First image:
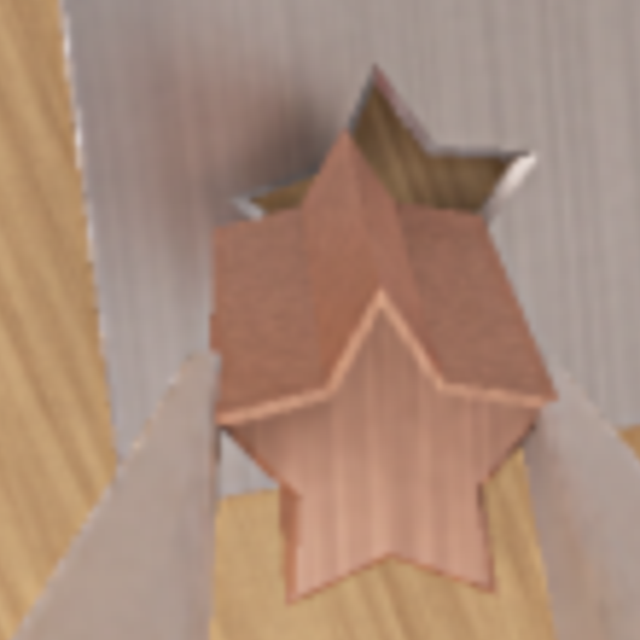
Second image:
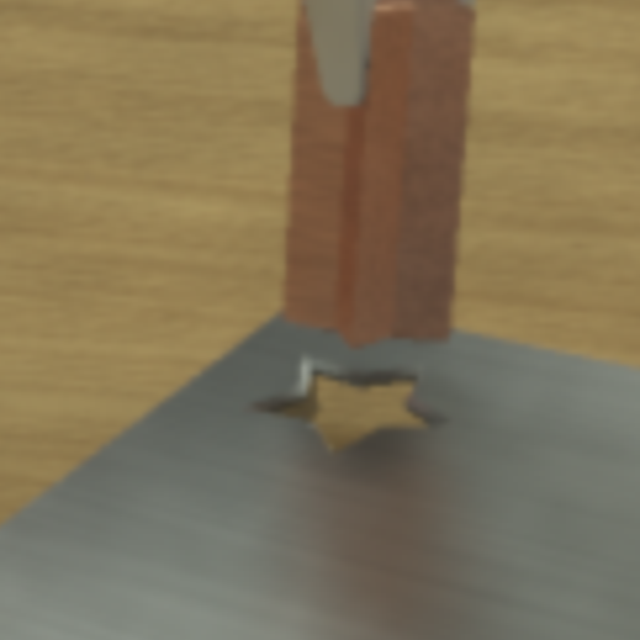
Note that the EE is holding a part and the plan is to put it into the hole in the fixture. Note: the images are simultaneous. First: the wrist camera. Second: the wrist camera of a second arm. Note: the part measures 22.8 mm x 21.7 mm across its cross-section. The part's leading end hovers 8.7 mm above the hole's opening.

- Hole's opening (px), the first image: (391, 225)
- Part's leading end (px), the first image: (349, 262)
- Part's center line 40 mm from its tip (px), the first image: (382, 442)
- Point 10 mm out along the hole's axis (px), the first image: (417, 255)
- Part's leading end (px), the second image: (371, 324)
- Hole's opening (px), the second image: (352, 400)
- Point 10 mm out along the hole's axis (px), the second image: (352, 332)
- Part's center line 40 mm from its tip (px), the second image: (390, 27)
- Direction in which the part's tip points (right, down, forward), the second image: [-0.06, 0.95, 0.29]
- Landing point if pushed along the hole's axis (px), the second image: (371, 382)
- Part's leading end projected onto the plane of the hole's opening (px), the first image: (329, 235)
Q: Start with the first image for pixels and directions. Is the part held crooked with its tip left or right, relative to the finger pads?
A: Left
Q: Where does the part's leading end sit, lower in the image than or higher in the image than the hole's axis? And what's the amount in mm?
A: Lower, 1 mm
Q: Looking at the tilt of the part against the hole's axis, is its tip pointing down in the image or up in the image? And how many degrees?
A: Up, 1.3°
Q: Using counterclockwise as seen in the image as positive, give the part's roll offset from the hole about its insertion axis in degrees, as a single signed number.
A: -3.5
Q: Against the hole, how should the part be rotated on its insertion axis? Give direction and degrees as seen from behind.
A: Anticlockwise 3.5°
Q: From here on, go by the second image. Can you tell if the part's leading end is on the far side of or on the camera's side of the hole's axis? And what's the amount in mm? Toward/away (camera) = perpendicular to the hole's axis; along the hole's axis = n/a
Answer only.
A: Far side, 5 mm
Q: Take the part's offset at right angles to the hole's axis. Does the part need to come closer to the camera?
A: Yes.
